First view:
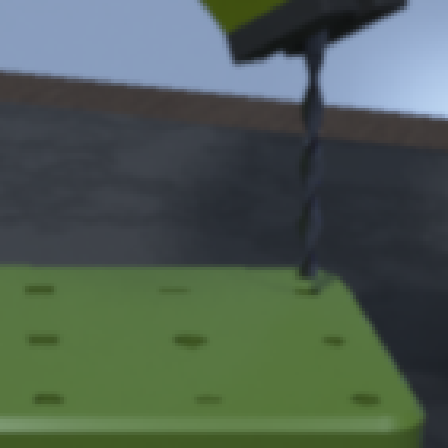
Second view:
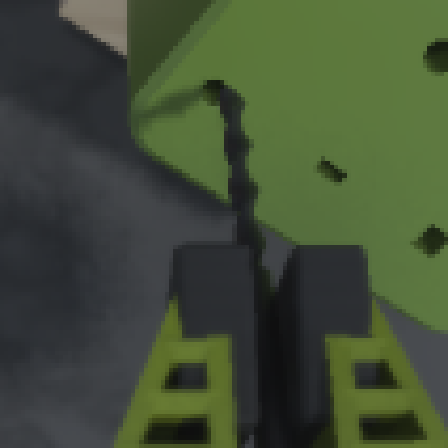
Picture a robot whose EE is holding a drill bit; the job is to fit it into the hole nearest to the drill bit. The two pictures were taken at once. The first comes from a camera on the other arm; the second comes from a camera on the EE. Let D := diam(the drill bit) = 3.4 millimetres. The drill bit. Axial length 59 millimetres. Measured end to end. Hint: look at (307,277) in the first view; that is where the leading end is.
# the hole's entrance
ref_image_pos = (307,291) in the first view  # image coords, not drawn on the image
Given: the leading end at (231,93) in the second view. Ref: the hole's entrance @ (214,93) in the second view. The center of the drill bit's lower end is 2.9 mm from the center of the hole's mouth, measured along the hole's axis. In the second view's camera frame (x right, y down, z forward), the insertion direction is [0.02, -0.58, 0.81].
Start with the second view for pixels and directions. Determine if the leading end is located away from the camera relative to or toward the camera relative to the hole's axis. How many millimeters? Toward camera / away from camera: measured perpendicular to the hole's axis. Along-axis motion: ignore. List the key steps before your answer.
The second view: leading end at (231,93), hole at (214,93)
The first view: leading end at (307,277), hole at (307,291)
Let g be the gap along the axis, d the offset away from the second view's camera, and s the offset to the right in the second view
s ≈ 2.1 mm
In the second view it looks 0.4 mm out along the axis: 0.49 g + 0.87 d - 0.01 s = 0.4
In the first view it looks 2.0 mm out along the axis: 0.95 g + 0.16 d - 0.26 s = 2.0
Solving: g = 2.9 mm, d = -1.1 mm
So: toward, 1.1 mm

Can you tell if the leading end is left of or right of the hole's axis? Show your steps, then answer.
Leading end at (231,93), hole at (214,93)
Gap along the axis ≈ 2.9 mm
Pushed straight in, it lands at (229,82)
Its miss has a component of 16.4 px right
Scale that way ≈ 8.0 px/mm
Offset = 16.4 / 8.0 = 2.0 mm
So: right

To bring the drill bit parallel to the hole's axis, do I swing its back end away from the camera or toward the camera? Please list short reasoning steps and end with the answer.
Leading end at (231,93)
50 mm back along its center line: (270,417)
If it were straight, that would be at (284,389)
The difference has a component of 26.0 px away from the camera
At about 8.1 px/mm, that's 26.0 / 8.1 = 3.2 mm
Its back end leans asin(3.2 / 50) = 4° that way, so its leading end points toward the camera
So: toward
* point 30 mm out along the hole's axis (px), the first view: (321,91)
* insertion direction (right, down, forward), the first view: [-0.03, 0.93, 0.36]
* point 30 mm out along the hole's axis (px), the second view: (237,237)
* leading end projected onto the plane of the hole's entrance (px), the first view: (306,296)

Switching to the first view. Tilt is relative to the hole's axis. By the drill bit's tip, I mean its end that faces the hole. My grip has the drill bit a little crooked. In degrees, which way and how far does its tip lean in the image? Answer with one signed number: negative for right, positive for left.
-2°

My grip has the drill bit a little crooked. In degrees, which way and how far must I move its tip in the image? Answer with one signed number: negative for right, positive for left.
2°
